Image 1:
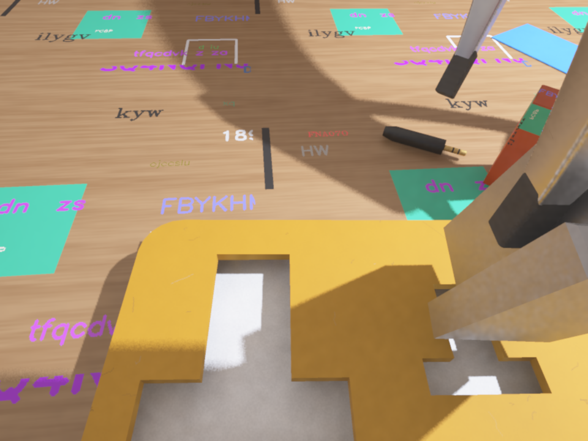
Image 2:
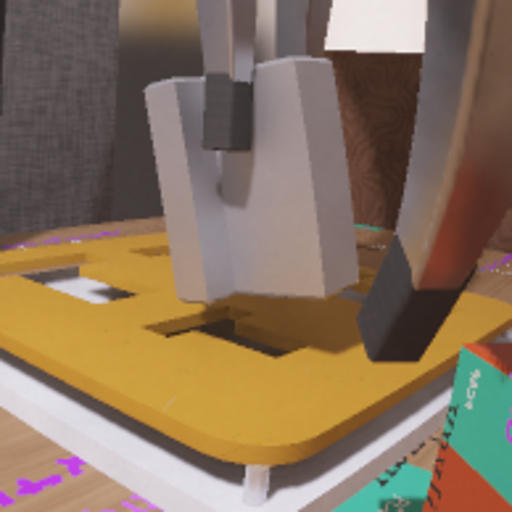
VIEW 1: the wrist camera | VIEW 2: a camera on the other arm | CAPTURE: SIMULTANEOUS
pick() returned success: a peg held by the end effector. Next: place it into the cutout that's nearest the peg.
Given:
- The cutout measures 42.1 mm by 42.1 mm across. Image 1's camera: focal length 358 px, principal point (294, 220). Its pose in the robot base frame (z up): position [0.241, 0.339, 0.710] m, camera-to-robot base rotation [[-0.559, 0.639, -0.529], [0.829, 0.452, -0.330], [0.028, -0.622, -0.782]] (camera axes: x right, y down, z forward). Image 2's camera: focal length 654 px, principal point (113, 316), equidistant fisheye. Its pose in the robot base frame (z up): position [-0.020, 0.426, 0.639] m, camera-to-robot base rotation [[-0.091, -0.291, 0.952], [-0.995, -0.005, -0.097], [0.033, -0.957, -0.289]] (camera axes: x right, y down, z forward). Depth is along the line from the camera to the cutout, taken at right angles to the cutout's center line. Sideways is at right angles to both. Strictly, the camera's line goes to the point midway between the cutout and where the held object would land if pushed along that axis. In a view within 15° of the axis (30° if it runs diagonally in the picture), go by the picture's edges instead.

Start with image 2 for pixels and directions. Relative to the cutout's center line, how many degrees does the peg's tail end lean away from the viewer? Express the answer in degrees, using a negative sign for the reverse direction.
1
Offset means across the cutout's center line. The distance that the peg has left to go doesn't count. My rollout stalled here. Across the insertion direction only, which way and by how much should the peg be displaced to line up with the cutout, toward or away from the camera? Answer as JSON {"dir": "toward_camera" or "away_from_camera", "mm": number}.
{"dir": "away_from_camera", "mm": 7}
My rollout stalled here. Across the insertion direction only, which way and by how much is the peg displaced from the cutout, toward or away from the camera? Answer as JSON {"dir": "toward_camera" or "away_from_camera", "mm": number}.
{"dir": "toward_camera", "mm": 7}
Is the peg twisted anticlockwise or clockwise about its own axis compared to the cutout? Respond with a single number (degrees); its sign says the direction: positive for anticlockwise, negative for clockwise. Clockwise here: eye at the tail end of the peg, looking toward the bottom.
-1
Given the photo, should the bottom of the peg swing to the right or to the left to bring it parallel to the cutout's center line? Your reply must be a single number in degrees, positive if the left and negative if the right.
12
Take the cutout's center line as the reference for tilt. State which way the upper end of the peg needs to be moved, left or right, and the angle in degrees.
Right, 12 degrees
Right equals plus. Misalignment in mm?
11 mm
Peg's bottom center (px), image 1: (476, 281)
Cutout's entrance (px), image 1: (471, 333)
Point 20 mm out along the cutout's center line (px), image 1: (496, 311)
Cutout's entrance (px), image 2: (238, 332)
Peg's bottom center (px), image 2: (280, 289)
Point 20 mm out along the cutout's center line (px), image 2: (243, 267)
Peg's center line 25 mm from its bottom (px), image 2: (269, 201)
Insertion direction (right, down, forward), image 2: [-0.03, 0.96, 0.29]
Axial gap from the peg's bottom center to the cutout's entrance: 16 mm
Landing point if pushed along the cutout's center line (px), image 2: (274, 343)
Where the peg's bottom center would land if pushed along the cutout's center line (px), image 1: (458, 301)
